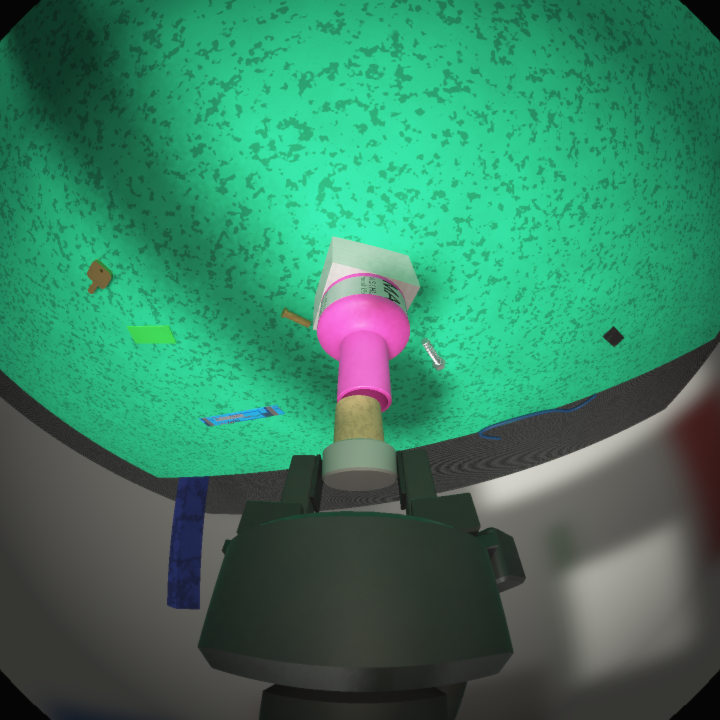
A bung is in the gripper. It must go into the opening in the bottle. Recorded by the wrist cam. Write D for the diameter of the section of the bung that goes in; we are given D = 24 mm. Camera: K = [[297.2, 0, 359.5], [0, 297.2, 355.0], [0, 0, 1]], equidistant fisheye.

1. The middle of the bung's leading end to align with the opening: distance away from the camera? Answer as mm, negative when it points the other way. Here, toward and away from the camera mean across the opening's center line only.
0.7
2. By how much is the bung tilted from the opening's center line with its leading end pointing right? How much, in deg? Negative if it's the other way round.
-1
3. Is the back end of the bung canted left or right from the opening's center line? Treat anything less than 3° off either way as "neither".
neither
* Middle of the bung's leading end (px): x=358, y=407
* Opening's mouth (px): x=364, y=402
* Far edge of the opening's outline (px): x=364, y=414
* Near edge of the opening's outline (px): x=364, y=388
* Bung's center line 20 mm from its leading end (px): x=358, y=443
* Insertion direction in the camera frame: [0.00, -0.74, 0.67]
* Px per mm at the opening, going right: 2.0
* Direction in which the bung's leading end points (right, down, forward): [-0.02, -0.75, 0.66]
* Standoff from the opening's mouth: 3.4 mm
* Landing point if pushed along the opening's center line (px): x=358, y=402
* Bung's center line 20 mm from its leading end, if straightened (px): x=358, y=443
